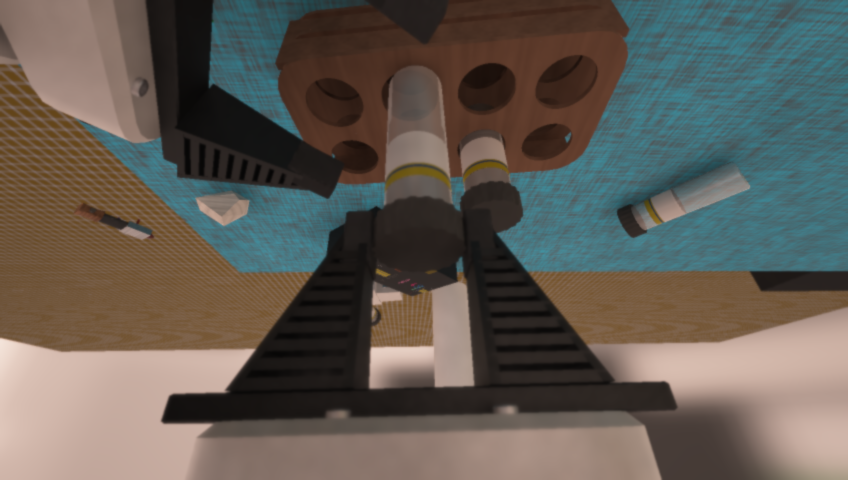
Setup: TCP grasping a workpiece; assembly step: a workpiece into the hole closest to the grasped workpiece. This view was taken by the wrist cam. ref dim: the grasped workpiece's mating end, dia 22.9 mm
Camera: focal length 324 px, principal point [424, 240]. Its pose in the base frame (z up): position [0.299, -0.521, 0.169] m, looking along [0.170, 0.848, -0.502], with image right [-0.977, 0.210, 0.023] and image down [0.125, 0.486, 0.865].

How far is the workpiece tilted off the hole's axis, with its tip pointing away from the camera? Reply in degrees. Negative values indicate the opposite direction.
1
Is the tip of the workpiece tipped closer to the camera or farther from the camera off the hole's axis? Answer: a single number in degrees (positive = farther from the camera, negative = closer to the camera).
1
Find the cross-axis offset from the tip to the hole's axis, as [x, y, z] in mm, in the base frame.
[3.6, 4.1, 0.0]
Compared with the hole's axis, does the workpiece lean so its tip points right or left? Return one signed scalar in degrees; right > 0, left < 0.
0
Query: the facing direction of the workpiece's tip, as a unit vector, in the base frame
[0.01, 0.02, -1.00]
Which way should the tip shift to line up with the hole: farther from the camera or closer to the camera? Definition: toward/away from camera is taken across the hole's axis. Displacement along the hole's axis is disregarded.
farther
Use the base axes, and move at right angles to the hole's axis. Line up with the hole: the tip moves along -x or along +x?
+x
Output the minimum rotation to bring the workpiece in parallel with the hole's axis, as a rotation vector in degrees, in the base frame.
[-1, 1, 0]
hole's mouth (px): [409, 97]
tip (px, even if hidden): [415, 89]
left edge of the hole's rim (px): [381, 97]
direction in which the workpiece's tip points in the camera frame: [-0.03, -0.86, 0.52]
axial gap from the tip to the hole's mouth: 1.0 mm
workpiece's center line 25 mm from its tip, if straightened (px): [416, 129]
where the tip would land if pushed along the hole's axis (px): [415, 88]
